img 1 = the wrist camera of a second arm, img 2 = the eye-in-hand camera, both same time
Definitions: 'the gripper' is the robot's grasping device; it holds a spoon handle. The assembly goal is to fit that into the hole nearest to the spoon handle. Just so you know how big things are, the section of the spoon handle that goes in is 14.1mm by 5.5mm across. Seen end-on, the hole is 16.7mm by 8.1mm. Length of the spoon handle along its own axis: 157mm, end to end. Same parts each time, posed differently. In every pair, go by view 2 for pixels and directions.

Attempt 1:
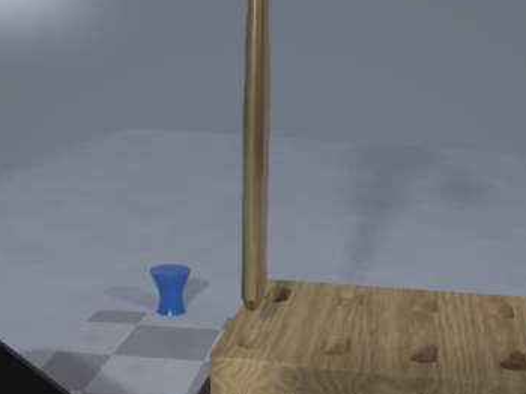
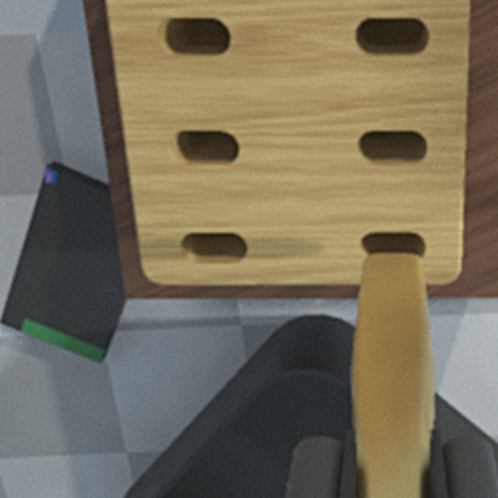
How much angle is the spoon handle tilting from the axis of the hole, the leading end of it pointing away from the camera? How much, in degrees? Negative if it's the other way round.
0.0

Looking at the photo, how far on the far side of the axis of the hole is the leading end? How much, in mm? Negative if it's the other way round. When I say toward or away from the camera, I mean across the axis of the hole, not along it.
0.0

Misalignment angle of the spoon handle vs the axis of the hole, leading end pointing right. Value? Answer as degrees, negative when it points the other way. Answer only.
0.0

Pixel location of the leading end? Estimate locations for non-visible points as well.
(392, 260)

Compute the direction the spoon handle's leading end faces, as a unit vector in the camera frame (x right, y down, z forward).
[-0.01, -0.39, 0.92]

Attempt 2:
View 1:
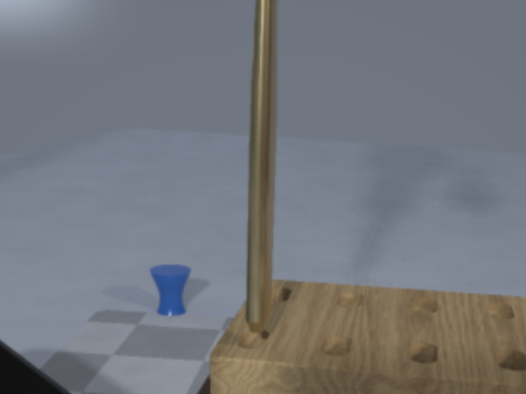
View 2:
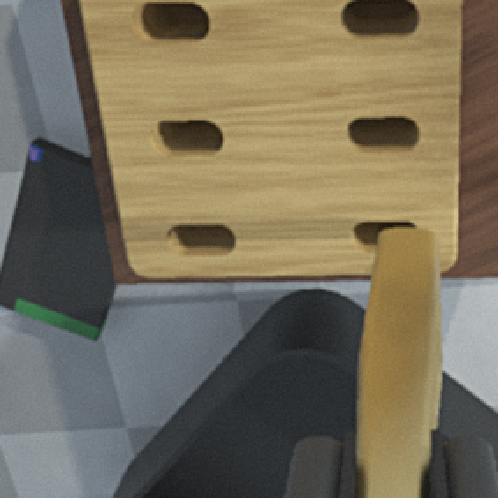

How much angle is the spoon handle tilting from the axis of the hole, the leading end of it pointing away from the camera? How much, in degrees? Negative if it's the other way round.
0.0

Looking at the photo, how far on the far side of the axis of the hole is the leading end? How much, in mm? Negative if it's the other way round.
-2.4

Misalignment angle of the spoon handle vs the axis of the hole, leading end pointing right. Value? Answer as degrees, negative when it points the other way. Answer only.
2.4

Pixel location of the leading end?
(408, 234)

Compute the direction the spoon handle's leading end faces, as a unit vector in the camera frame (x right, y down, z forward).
[0.03, -0.46, 0.89]

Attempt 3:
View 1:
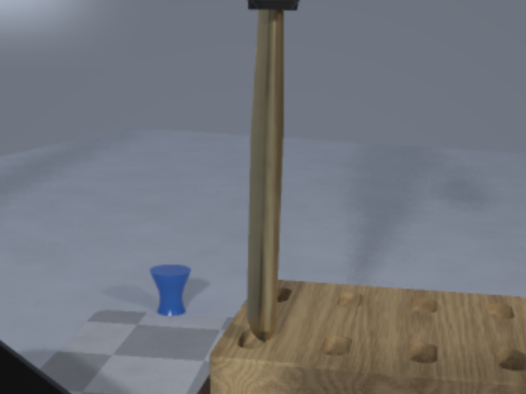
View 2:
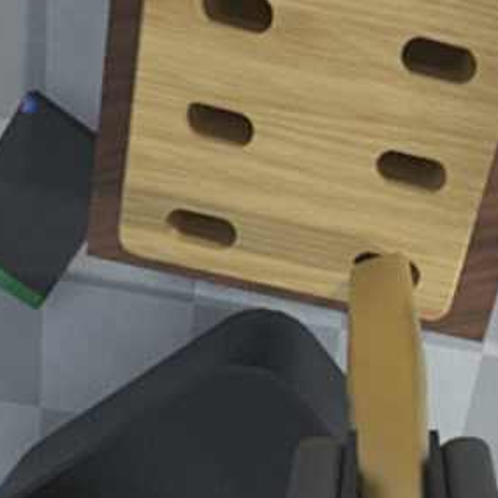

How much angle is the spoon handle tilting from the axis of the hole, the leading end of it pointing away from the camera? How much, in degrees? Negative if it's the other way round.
0.6

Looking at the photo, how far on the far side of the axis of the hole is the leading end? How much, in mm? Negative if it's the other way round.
-2.2

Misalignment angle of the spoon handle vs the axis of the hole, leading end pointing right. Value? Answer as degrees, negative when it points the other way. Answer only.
-2.0

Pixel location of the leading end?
(378, 263)

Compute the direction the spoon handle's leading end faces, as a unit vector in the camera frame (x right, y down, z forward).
[-0.04, -0.39, 0.92]

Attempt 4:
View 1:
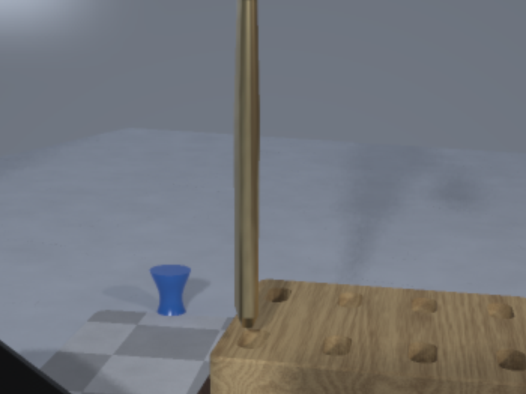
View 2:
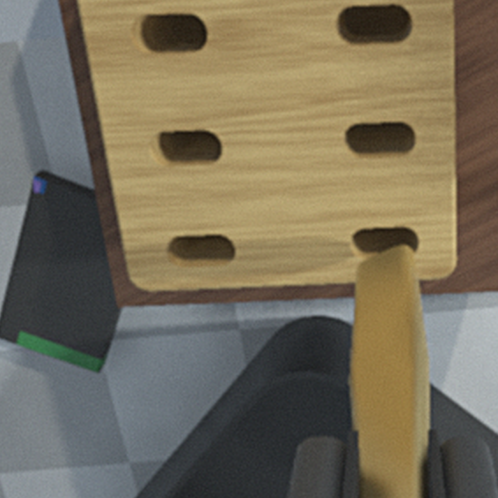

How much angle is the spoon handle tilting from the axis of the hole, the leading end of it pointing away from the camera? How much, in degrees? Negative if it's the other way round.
-0.2

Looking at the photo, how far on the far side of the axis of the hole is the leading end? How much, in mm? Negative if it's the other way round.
2.2

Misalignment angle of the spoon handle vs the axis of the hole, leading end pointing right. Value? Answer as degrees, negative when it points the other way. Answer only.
-0.8

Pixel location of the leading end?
(385, 258)

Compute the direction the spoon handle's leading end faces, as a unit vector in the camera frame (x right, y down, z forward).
[-0.03, -0.40, 0.92]

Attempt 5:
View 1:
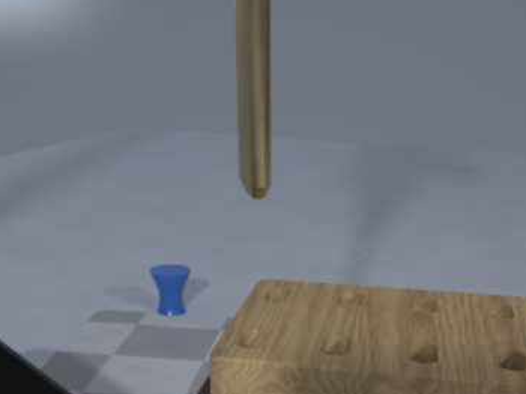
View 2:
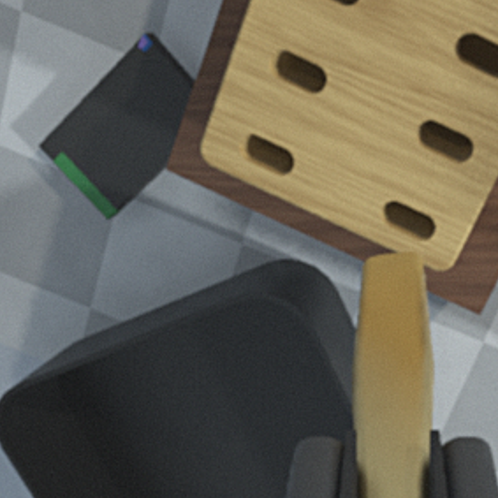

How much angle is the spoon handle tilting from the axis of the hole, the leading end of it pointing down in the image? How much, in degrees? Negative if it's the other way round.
-3.3

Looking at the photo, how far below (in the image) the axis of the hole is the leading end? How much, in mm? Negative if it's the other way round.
0.2

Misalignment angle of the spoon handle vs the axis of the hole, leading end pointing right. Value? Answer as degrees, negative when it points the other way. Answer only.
-6.6

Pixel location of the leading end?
(392, 260)

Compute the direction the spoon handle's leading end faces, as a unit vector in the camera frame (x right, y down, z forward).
[-0.01, -0.39, 0.92]
